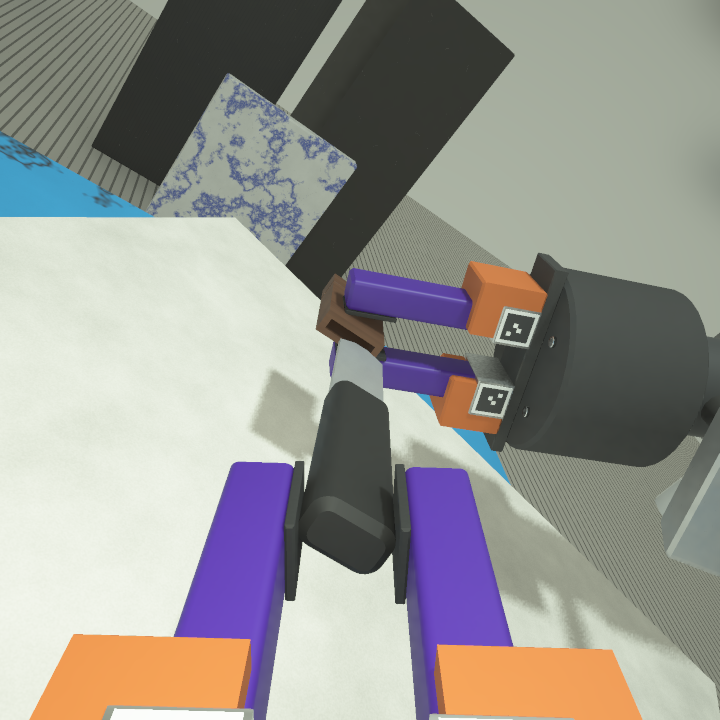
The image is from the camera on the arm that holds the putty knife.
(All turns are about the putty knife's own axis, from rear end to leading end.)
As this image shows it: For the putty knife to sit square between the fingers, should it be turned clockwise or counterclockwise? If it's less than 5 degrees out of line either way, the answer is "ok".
Counterclockwise
